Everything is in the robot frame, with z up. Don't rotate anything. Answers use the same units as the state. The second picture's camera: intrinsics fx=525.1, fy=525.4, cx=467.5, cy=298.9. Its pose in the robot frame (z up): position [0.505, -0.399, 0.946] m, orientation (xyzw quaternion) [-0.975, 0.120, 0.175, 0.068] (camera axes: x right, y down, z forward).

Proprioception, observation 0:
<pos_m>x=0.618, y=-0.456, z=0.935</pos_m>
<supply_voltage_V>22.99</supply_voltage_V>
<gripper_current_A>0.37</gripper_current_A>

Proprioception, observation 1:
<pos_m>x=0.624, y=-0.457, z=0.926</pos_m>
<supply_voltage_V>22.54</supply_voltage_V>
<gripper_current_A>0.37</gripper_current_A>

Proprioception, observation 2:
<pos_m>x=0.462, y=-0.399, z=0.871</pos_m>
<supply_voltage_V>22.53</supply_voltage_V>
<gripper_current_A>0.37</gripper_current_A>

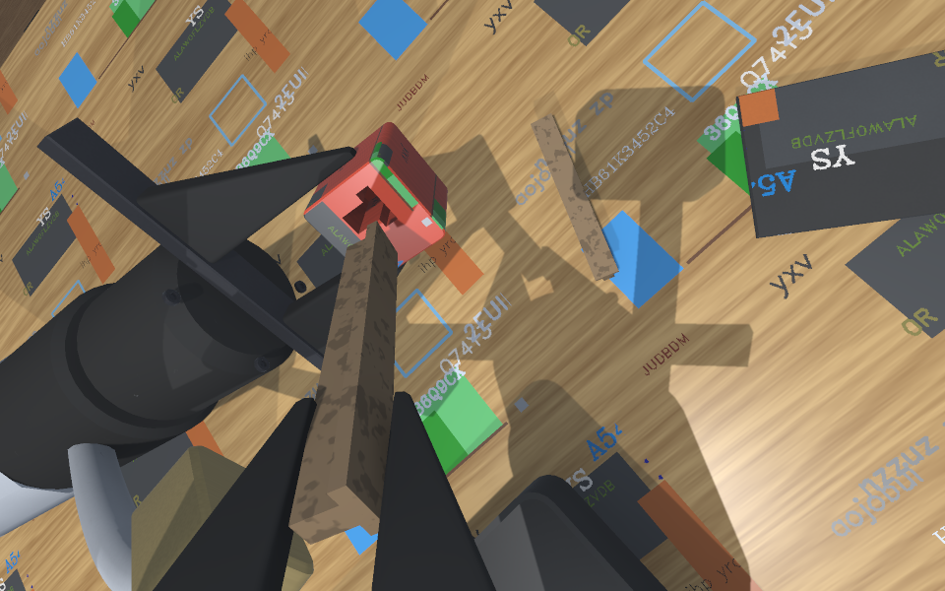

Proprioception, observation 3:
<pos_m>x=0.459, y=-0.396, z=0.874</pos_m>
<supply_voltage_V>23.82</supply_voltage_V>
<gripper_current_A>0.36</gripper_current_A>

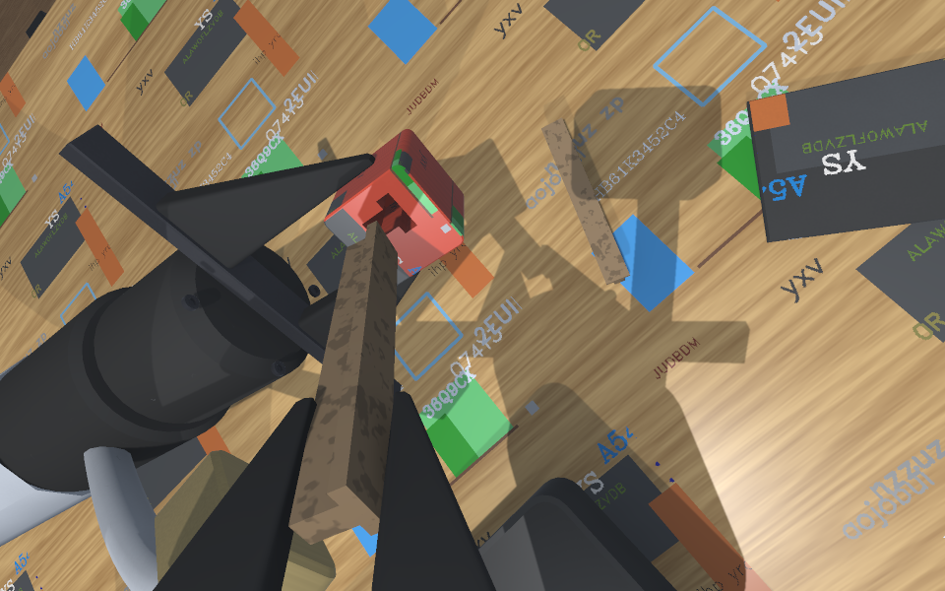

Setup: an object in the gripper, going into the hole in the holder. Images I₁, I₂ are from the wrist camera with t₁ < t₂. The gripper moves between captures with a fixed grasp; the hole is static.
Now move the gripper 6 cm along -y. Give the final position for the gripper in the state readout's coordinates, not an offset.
x=0.459, y=-0.456, z=0.874

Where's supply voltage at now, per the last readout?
23.82 V

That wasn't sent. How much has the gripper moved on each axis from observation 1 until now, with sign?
x=-0.165, y=0.061, z=-0.052
